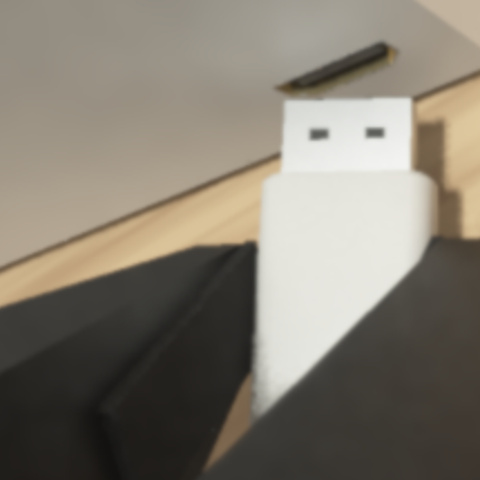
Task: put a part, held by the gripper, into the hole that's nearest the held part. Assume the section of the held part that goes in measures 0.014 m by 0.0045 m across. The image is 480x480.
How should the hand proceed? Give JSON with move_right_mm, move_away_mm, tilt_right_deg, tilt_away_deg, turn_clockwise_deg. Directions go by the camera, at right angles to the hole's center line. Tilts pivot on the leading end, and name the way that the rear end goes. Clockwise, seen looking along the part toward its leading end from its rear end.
{"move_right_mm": -0.8, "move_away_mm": -0.8, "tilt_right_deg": 12, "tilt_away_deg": -6, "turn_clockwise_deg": -19}

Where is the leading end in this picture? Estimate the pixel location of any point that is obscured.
(354, 104)

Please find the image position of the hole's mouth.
(340, 72)

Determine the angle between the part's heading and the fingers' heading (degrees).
53°

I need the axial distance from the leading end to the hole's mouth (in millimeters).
4 mm

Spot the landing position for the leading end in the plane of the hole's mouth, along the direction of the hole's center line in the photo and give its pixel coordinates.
(349, 74)
